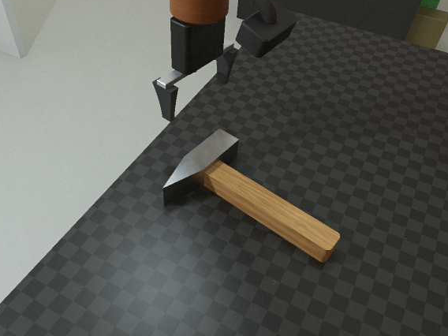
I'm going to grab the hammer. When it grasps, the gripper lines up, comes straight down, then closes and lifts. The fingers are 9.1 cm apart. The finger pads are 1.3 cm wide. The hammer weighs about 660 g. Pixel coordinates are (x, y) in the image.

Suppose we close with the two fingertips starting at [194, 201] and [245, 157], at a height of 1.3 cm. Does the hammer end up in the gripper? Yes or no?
Yes
